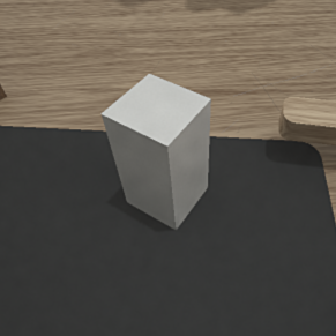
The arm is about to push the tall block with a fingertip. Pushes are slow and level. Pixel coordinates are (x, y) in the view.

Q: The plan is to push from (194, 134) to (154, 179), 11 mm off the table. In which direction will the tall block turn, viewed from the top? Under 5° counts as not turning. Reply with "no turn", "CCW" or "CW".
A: CCW
